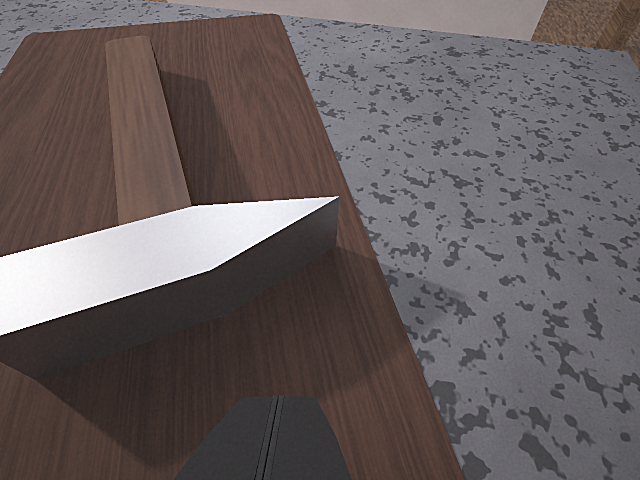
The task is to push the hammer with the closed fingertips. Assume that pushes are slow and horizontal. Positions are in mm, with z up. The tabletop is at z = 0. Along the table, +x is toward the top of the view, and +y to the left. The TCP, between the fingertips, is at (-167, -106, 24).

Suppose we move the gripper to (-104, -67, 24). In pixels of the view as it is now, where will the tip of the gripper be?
(186, 222)

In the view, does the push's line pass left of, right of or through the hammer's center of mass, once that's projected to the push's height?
Right of it

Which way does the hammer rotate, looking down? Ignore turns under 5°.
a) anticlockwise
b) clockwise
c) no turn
a
